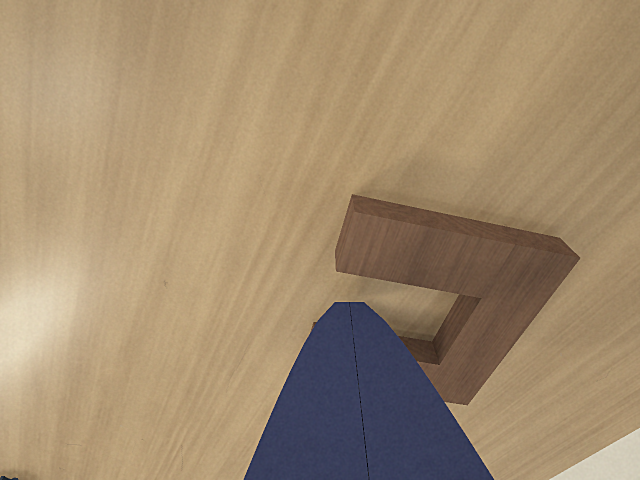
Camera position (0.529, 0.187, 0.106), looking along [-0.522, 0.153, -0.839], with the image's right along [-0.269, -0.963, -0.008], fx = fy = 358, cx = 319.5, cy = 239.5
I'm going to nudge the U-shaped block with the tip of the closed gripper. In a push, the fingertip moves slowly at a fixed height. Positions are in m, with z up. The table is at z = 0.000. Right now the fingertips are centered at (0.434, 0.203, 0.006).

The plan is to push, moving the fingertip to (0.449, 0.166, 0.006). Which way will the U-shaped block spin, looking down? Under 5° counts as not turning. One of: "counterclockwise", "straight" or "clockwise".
clockwise
